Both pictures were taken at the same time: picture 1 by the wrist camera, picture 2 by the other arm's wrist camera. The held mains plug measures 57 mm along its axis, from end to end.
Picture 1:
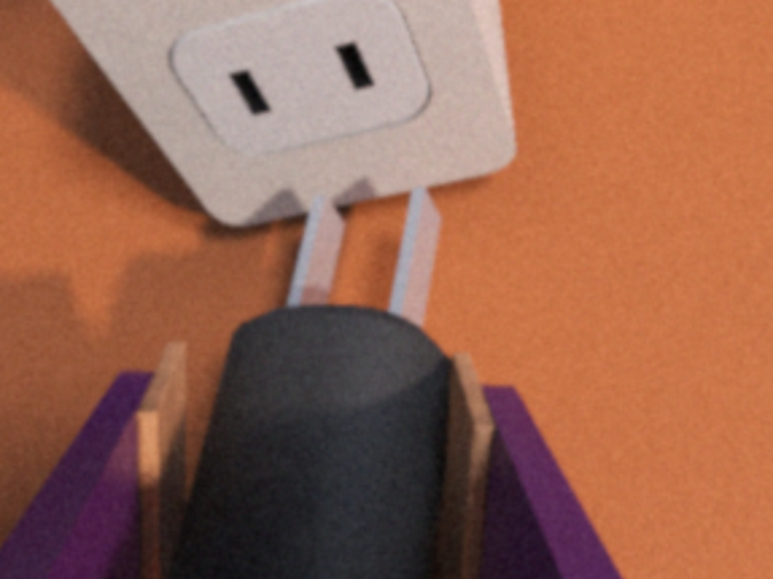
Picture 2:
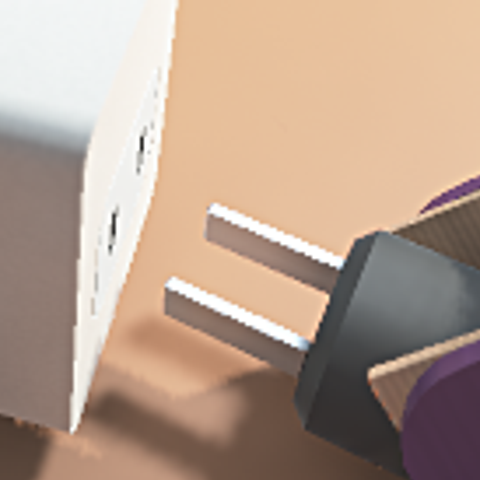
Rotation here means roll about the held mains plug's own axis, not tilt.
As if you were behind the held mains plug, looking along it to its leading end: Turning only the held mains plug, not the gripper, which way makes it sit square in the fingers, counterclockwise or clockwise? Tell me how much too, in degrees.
24.3° clockwise
